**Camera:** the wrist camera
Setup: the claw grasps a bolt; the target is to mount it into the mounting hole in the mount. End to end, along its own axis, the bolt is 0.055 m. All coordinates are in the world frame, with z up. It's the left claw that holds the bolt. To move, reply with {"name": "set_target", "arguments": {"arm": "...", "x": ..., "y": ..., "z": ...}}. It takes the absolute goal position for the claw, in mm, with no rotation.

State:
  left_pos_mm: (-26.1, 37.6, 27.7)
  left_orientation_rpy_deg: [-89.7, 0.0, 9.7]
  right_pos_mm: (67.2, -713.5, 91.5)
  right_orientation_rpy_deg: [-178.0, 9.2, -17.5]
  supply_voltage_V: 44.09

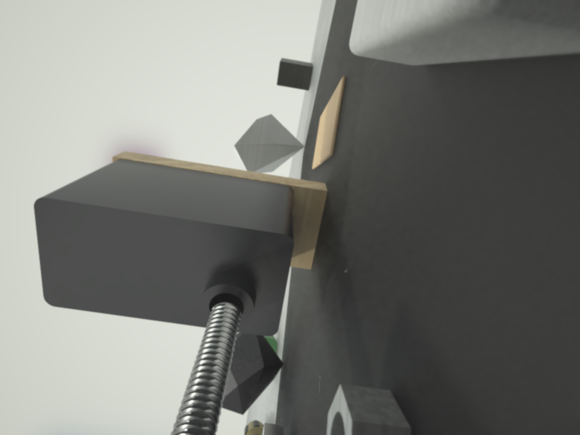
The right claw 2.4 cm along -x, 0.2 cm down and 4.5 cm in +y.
{"name": "set_target", "arguments": {"arm": "right", "x": 43.2, "y": -668.5, "z": 89.5}}
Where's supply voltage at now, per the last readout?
44.09 V
